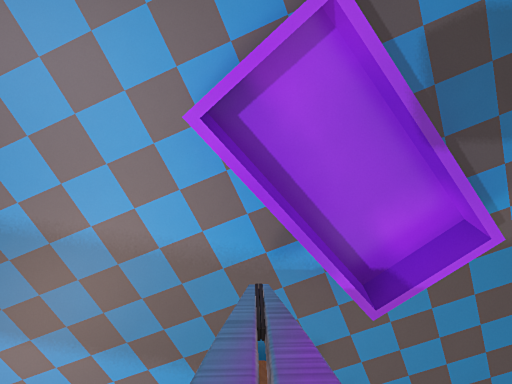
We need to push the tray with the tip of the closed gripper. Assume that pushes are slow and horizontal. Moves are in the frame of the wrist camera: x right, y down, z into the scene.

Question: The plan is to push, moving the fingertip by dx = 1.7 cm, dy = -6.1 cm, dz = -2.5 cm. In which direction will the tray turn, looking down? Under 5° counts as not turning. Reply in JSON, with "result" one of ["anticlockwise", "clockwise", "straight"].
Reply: {"result": "clockwise"}

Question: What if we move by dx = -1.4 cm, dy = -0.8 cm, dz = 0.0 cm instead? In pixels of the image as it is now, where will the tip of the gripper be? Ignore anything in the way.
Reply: (227, 271)
